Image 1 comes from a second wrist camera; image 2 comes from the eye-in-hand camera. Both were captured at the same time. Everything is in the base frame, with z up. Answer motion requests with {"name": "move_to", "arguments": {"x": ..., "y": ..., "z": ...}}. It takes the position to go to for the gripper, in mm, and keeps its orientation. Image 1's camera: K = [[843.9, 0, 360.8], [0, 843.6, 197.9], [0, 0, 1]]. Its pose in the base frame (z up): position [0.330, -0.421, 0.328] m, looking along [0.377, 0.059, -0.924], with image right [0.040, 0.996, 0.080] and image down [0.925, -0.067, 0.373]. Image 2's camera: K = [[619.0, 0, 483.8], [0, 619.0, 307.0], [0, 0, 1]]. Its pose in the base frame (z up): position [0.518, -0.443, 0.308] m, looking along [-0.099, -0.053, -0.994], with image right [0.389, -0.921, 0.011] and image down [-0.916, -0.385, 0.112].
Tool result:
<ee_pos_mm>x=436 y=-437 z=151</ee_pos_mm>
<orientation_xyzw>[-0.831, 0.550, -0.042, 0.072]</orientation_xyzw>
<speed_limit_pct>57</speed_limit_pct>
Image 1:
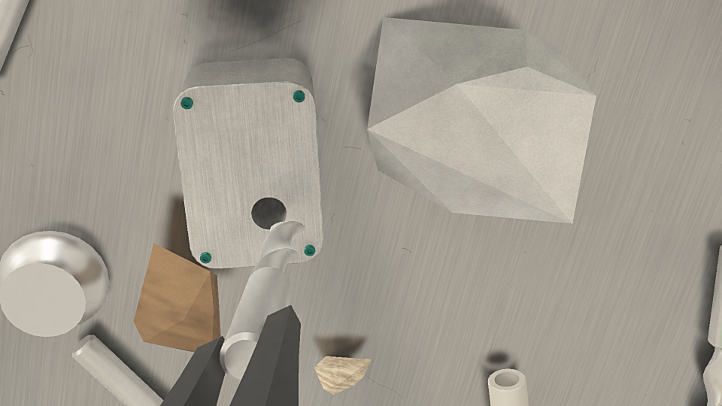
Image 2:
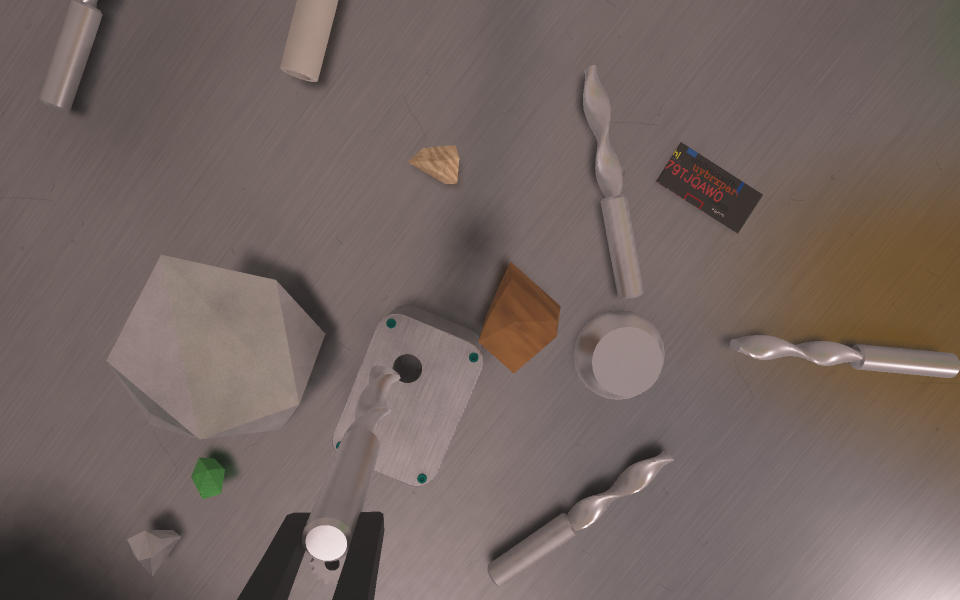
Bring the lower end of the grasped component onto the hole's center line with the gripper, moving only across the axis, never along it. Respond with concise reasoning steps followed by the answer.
Now at x=436 y=-437 z=151
Move by x=1 y=-7 z=0
x: 436 + 1 = 437
y: -437 - 7 = -444
z: 151 + 0 = 151
Answer: {"name": "move_to", "arguments": {"x": 437, "y": -444, "z": 151}}
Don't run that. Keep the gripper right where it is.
{"name": "move_to", "arguments": {"x": 436, "y": -437, "z": 151}}
